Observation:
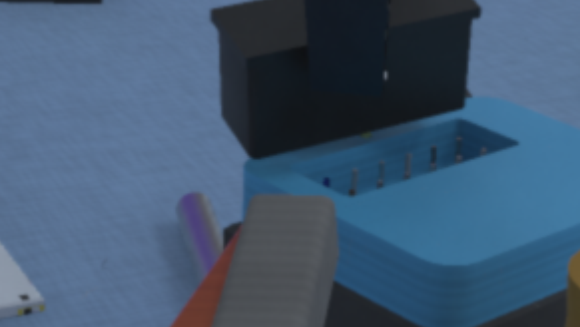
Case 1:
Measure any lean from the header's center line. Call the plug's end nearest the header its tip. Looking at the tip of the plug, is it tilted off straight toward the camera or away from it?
Away
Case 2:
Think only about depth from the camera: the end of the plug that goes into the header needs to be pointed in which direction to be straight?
Toward the camera
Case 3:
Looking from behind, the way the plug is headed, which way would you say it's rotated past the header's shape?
Clockwise.
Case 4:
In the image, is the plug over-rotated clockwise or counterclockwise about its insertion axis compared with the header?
clockwise
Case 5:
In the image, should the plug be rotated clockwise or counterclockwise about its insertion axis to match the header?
counterclockwise
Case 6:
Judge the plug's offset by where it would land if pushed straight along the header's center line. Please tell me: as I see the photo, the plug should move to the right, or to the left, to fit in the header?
To the right
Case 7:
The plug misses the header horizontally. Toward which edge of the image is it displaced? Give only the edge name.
left
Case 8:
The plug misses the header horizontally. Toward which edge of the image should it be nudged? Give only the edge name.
right
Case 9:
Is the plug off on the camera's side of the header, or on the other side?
the other side
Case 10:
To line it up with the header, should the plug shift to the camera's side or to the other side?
the camera's side
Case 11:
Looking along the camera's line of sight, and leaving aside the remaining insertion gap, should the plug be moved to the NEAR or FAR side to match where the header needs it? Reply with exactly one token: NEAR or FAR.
NEAR
